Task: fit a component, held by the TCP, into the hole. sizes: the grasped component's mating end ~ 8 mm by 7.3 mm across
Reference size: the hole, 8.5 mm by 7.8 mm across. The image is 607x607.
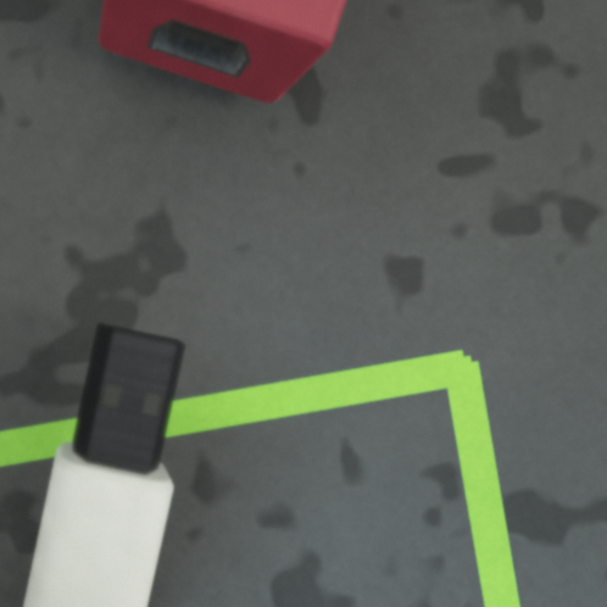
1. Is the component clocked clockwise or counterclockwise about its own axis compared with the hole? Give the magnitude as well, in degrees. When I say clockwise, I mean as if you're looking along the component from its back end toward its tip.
0°
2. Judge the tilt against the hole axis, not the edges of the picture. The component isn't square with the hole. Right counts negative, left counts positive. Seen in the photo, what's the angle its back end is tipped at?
-6°
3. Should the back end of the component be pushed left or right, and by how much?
Left, 6°
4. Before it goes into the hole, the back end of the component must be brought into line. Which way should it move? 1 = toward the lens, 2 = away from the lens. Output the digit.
1
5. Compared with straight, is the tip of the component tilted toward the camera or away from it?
The tip is tilted 3° toward the camera.
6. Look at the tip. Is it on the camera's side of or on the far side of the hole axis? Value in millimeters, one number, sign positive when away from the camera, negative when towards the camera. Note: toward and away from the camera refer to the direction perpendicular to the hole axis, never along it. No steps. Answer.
-1.8
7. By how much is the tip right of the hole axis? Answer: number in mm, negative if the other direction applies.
3.2
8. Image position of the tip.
(141,333)
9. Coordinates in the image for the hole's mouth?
(200,47)
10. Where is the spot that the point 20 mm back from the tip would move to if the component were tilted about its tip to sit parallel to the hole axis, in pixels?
(72,540)
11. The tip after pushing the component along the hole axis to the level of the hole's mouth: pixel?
(236,50)
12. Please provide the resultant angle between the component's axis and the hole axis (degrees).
7°
